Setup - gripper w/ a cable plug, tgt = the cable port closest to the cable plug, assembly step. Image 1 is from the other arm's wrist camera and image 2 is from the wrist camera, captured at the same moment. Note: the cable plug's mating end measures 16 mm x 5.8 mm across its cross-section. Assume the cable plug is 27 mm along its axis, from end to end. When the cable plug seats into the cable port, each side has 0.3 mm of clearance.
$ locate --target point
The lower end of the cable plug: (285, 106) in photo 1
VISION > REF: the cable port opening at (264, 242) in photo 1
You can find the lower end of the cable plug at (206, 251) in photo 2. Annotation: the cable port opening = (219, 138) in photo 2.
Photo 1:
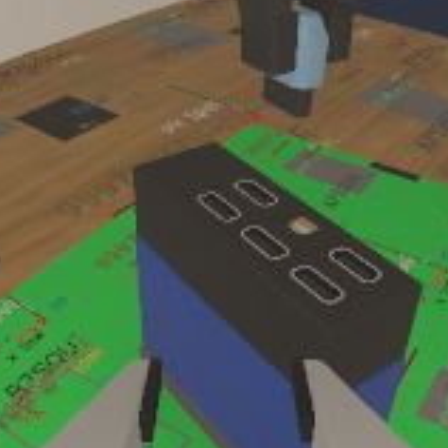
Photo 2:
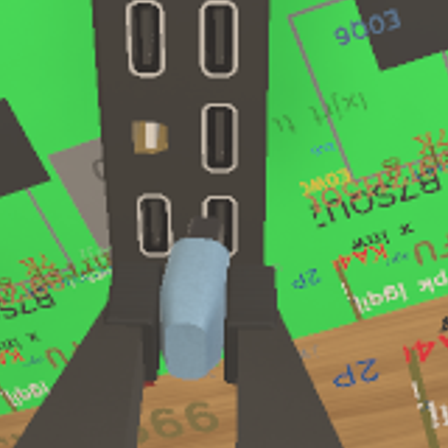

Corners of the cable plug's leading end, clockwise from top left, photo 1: (259, 98), (275, 95), (312, 115), (296, 119)
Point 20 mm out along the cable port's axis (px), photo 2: (216, 187)
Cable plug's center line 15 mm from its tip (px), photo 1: (292, 53)
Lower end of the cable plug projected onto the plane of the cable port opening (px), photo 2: (215, 122)
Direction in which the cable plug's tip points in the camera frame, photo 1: [-0.09, 0.88, 0.47]
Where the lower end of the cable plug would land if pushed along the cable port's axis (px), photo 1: (275, 247)
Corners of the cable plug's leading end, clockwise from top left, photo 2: (190, 214), (222, 216), (222, 286), (191, 283)
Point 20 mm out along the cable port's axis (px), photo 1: (268, 186)

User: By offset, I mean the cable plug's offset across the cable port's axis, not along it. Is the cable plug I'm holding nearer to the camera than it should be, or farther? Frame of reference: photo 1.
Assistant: It's nearer than it should be.
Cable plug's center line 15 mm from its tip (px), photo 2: (195, 304)
